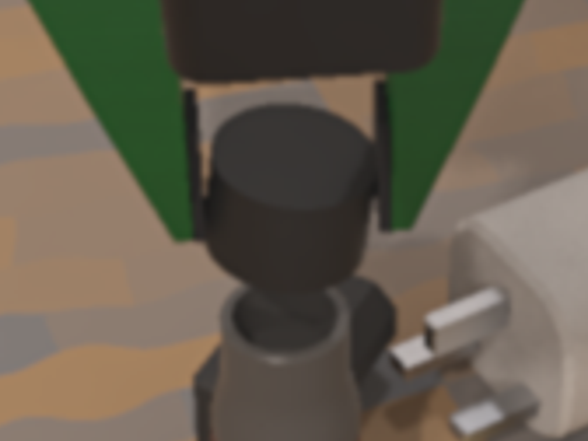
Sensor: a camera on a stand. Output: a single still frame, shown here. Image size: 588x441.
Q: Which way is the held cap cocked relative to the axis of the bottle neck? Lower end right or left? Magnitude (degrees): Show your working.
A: Lower end at (284, 240)
10 mm back along its center line: (290, 193)
If it were straight, that would be at (284, 193)
The difference has a component of 6.3 px right
At about 6.23 px/mm, that's 6.3 / 6.23 = 1.0 mm
Its top leans asin(1.0 / 10) = 6° that way, so its lower end points left
=> Left, 6°

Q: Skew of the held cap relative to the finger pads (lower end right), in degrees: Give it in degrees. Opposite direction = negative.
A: -7

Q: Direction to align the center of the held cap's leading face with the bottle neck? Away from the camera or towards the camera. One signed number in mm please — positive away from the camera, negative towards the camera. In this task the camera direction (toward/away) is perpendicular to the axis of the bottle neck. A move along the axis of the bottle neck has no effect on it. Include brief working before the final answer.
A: Lower end at (284, 240), bottle neck at (285, 315)
Gap along the axis ≈ 20.3 mm
Pushed straight on, it lands at (285, 330)
Its miss has a component of 15.5 px towards the camera
Scale that way ≈ 4.05 px/mm
Offset = 15.5 / 4.05 = 3.8 mm
=> 3.8
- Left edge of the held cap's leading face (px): (202, 235)
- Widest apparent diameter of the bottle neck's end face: 125 px
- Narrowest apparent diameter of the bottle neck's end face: 85 px
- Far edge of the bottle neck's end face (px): (284, 272)
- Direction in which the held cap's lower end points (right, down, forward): [-0.13, 0.72, 0.69]
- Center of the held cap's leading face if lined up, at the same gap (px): (283, 225)
